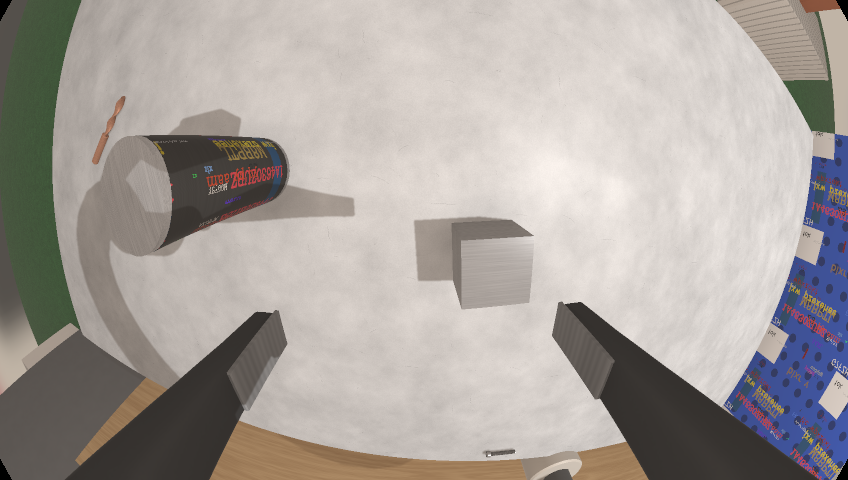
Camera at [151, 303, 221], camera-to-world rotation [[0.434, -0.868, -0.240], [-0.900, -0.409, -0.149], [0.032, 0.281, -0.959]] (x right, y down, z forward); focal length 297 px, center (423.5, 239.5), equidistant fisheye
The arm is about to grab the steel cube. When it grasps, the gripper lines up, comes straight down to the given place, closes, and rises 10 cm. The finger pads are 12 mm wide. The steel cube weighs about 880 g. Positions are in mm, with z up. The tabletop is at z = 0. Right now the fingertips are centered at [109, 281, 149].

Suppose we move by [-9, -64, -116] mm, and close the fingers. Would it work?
Yes
